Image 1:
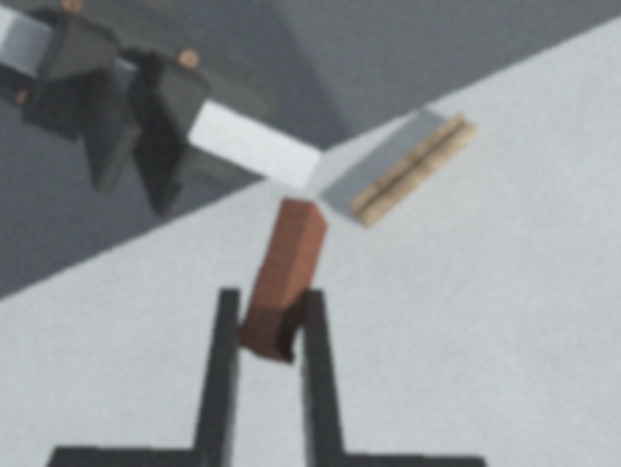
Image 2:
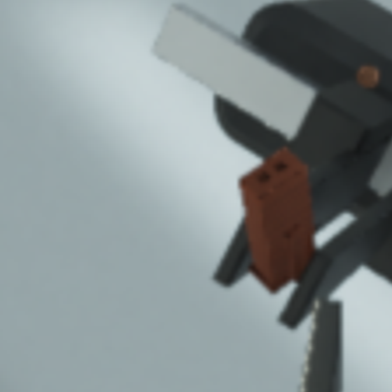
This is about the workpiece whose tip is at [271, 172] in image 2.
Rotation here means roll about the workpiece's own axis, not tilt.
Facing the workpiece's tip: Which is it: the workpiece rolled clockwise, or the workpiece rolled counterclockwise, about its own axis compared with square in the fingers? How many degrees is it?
18° clockwise

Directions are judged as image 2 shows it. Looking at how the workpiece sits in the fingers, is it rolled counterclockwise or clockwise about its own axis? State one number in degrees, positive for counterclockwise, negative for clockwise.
-18
